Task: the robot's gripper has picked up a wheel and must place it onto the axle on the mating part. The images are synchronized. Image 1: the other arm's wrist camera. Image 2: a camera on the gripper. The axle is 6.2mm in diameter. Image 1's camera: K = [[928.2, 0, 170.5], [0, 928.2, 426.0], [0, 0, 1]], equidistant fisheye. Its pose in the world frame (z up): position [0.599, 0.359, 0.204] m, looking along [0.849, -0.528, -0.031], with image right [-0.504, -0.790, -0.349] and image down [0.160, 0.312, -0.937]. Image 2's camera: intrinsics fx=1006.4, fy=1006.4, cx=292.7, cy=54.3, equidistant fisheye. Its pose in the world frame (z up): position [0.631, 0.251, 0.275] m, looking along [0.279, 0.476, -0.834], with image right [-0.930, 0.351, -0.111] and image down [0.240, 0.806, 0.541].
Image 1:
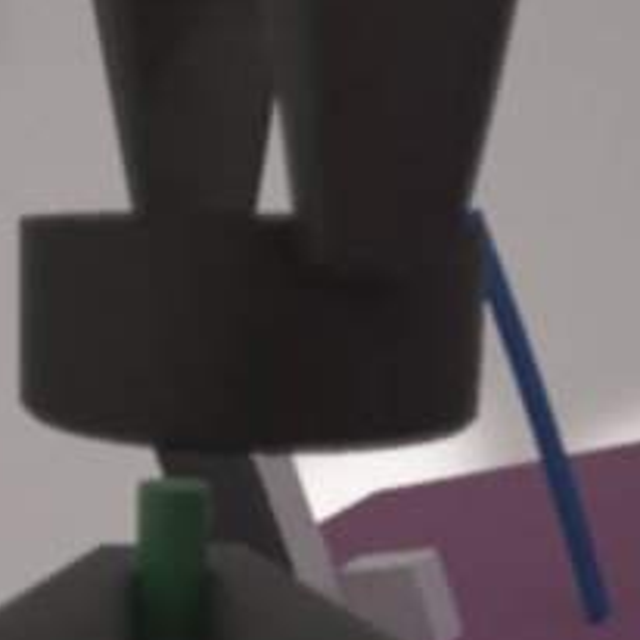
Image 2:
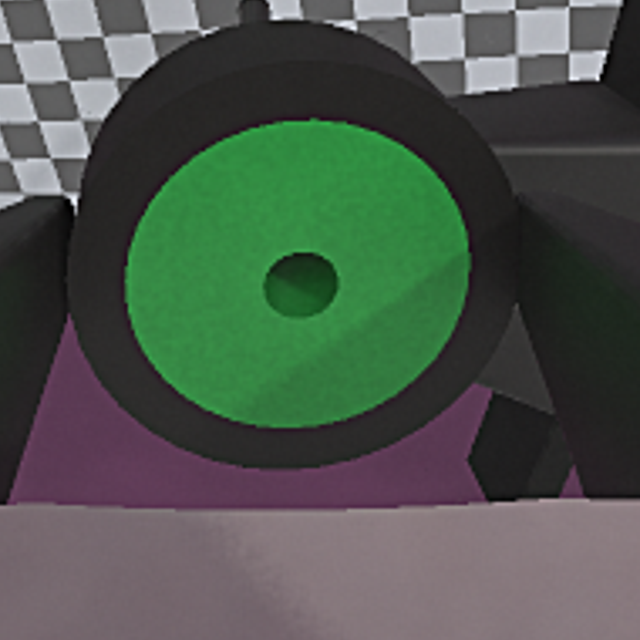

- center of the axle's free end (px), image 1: x=173, y=484
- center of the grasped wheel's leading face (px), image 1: x=249, y=407
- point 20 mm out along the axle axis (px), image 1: x=178, y=247
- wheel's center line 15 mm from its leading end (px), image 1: x=253, y=233
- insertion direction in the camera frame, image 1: [-0.02, 0.99, 0.12]
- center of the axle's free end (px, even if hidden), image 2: x=283, y=247
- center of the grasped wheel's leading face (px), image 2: x=279, y=212
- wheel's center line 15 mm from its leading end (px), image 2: x=299, y=280
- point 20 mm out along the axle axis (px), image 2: x=294, y=337
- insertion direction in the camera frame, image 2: [-0.06, -0.23, 0.97]
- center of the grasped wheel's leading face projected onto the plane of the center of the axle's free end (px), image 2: x=276, y=188
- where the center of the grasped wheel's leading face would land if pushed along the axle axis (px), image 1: x=246, y=480

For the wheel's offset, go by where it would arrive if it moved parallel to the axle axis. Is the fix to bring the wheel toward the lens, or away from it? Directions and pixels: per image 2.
Away from the lens, 6.8 mm.

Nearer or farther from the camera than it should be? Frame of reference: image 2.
nearer

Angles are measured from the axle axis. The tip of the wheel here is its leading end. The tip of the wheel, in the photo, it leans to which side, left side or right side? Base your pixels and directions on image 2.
left

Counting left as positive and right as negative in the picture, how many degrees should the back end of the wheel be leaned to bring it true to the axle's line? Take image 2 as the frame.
4°

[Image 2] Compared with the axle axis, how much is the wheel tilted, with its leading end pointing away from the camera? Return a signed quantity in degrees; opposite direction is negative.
-2

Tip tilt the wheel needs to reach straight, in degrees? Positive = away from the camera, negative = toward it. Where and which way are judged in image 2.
+2°
